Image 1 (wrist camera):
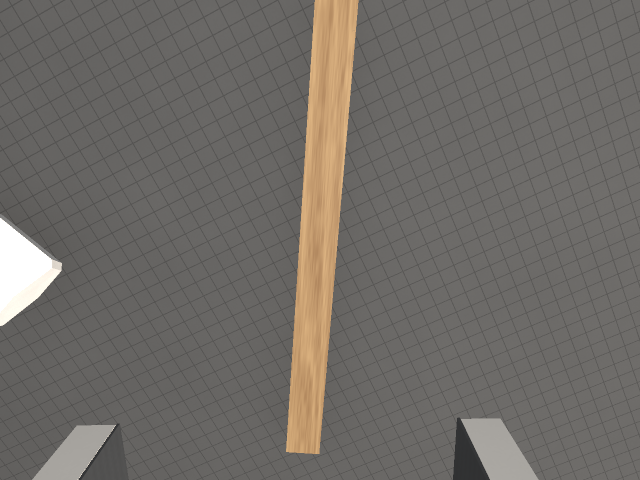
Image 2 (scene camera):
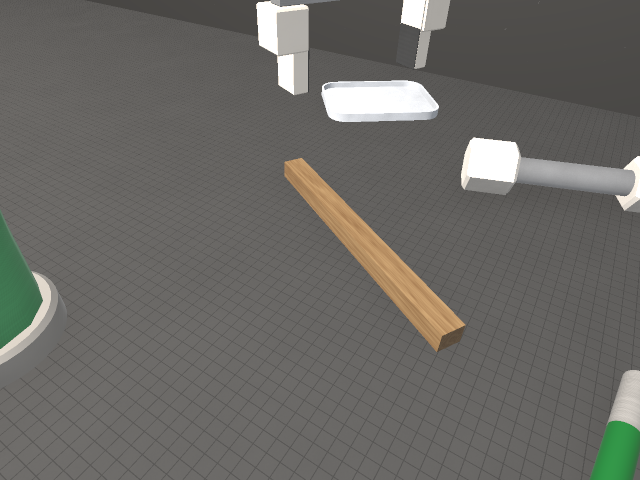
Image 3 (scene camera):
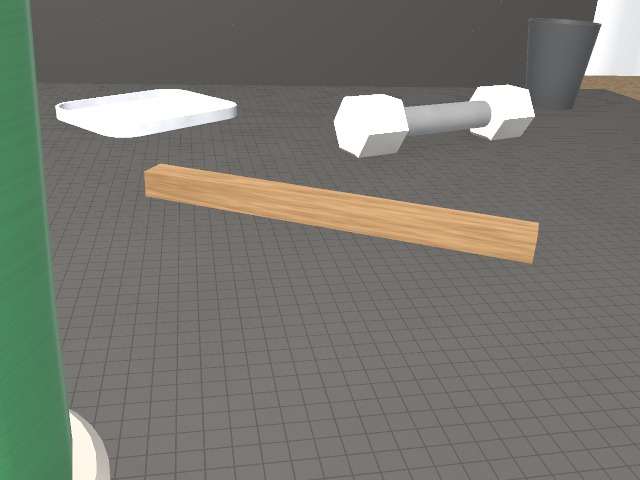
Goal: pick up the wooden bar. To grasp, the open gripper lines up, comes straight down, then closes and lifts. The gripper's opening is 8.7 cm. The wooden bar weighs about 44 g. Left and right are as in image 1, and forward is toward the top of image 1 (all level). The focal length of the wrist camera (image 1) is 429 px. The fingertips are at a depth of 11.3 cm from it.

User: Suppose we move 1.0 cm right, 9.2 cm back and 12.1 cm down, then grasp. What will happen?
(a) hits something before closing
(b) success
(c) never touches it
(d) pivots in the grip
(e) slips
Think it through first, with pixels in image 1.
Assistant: Open fingertips: (250, 436) and (398, 434)
Their height above the table: 0.6 cm
Way in: clear.
The fingers overlap it by 1.0 cm from their tips.
Width at the pads: 1.9 cm
Once gripped, the pads press on it head-on.
Weight: about 44 g
Center of mass: (317, 249), 11.3 cm horizontally from the middle of where it's gripped
The pads can hold that.
Answer: b
